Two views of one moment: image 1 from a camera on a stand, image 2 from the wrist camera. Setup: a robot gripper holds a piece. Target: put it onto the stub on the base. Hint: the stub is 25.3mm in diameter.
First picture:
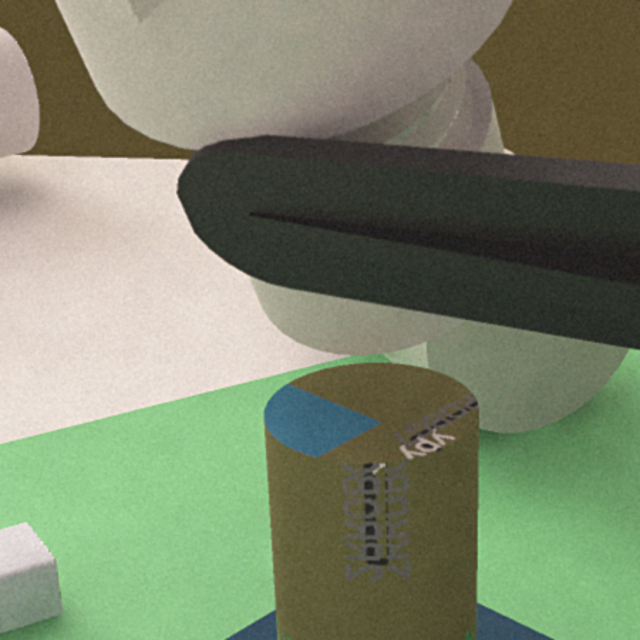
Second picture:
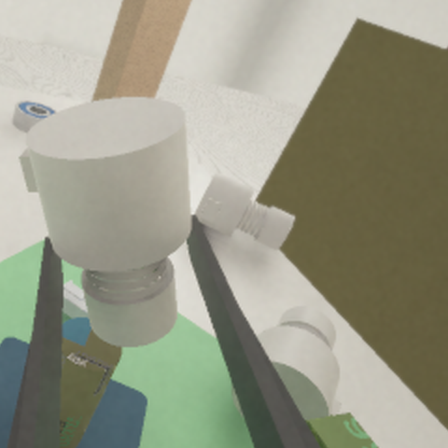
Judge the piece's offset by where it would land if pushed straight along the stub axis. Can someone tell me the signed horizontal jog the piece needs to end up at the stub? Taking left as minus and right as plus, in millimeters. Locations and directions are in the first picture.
-2 mm

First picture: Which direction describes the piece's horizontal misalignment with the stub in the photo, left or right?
Right

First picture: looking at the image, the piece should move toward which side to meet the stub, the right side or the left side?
the left side

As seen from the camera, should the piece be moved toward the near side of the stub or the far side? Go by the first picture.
near

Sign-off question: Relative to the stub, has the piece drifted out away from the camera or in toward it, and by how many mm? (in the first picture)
Out away from the camera, 13 mm

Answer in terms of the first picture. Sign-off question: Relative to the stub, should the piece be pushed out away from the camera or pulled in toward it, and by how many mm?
In toward the camera, 13 mm

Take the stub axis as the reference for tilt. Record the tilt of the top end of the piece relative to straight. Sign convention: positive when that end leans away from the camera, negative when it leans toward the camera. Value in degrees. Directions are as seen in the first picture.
-22.8°

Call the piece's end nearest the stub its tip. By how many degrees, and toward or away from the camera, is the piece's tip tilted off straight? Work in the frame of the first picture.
22.8 degrees, away from the camera.

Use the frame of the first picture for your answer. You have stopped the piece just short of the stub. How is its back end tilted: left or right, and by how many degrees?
Left, 12.3°

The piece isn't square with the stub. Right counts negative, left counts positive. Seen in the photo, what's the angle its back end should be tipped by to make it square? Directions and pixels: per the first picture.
-12.3°

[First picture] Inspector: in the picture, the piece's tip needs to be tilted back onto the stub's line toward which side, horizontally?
Left
